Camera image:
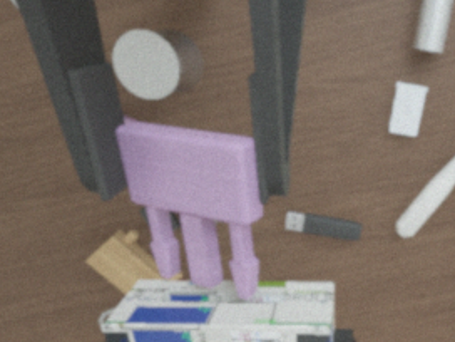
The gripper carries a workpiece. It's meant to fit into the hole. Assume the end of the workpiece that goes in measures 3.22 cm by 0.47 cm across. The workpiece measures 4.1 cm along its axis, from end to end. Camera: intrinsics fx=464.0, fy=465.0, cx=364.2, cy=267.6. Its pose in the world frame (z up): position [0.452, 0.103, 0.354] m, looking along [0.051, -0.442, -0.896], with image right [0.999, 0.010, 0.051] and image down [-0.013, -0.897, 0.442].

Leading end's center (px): (208, 283)
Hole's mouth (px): (224, 296)
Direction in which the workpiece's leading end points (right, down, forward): [-0.03, 0.87, 0.49]
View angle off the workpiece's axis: 60°
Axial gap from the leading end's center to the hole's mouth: 2.4 mm
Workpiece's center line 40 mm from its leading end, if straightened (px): (184, 135)
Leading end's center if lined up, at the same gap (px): (223, 288)
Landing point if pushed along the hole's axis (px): (209, 290)

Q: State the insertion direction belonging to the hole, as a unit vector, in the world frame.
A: [-0.01, -1.00, -0.05]

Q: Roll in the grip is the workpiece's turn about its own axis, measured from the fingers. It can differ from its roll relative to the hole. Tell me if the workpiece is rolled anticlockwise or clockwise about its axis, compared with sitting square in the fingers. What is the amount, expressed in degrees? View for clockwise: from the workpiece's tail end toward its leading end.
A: Clockwise, 23°

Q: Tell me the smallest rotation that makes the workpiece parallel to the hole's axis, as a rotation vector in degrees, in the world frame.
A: [0, 0, 0]

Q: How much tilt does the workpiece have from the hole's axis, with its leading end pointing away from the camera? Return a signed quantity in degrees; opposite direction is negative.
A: 0

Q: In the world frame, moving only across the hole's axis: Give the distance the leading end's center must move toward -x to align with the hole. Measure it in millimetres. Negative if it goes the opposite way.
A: -4.7

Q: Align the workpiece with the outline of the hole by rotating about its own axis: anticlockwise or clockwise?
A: Anticlockwise

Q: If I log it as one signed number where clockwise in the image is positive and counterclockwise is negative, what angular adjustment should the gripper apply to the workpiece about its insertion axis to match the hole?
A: -23°

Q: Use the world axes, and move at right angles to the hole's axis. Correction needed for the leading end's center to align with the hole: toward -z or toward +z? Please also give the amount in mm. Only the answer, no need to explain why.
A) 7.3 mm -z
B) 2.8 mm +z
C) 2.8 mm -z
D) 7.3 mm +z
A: B

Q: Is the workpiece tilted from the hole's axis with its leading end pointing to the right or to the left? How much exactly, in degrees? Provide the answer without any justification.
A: 0°

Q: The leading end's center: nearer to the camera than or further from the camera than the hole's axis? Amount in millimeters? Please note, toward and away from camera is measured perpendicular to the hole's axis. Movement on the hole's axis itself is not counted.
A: Further, 4.1 mm

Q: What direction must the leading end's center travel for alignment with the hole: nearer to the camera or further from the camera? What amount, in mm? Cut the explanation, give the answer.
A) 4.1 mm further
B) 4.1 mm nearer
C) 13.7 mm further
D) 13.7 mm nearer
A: B
